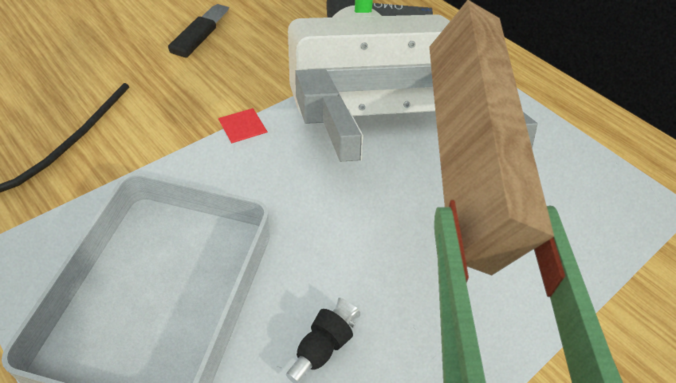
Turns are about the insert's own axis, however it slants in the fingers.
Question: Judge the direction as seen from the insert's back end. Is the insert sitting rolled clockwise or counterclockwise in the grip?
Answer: clockwise
